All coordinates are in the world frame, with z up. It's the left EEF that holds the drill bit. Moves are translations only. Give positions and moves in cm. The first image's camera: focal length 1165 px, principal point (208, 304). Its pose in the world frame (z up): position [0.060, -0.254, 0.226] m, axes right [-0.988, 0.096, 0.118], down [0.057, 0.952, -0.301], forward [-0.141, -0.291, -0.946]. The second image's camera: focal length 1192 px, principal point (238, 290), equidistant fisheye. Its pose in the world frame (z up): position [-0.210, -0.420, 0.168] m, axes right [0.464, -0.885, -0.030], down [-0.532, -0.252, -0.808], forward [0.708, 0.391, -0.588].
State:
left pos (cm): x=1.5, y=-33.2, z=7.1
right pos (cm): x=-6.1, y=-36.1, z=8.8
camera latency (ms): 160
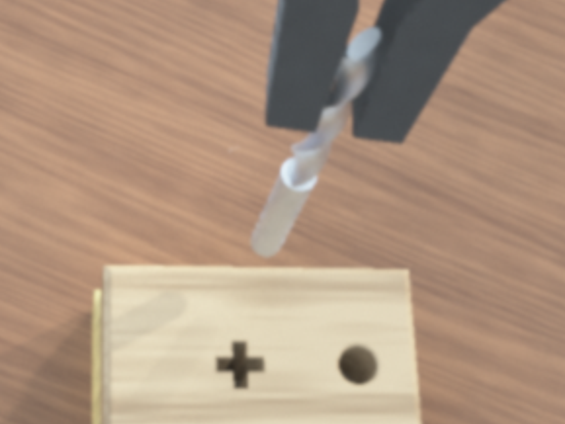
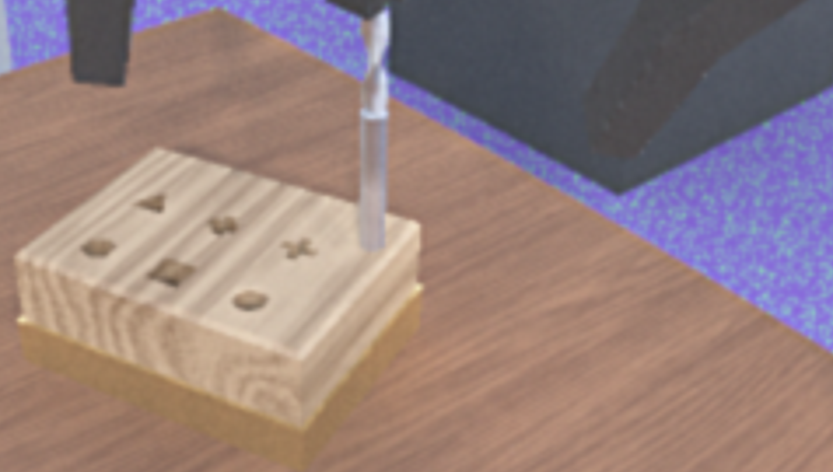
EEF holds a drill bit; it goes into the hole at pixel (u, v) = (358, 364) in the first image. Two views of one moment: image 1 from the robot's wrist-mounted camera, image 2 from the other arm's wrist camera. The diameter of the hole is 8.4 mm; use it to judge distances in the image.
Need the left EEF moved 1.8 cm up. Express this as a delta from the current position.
x=0.0, y=0.0, z=1.8
